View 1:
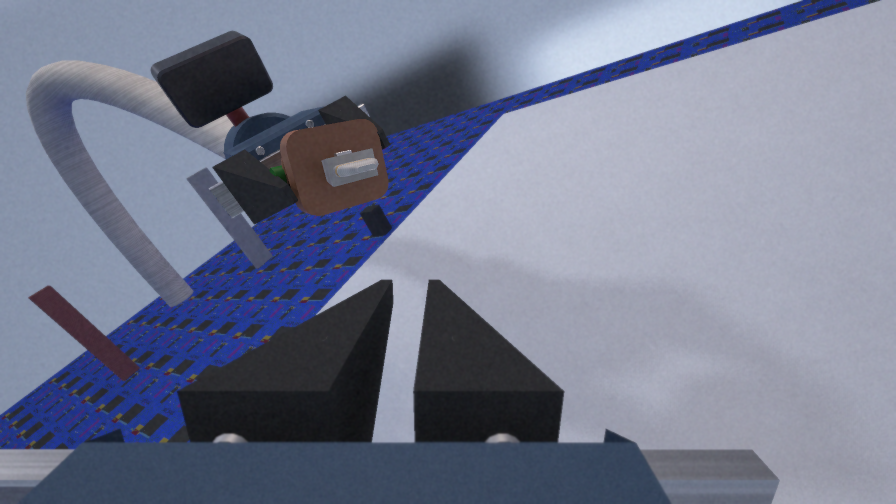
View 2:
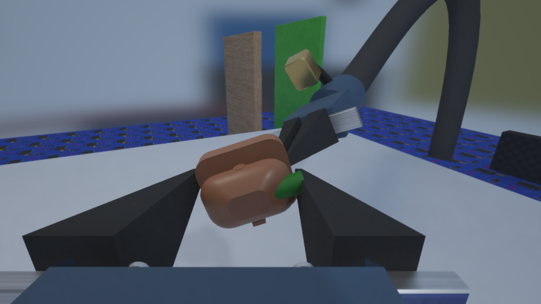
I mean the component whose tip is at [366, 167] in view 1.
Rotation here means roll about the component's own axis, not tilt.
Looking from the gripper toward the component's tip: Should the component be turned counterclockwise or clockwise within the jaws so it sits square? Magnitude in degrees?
17.0° clockwise
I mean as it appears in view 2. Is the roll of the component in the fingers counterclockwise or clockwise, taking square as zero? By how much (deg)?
17.0° counterclockwise
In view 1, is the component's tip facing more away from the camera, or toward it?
toward
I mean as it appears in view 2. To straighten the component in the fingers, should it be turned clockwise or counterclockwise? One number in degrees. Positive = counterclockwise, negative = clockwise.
-17.0
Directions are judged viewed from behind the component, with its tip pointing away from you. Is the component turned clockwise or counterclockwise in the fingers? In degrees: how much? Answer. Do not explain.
17.0° counterclockwise
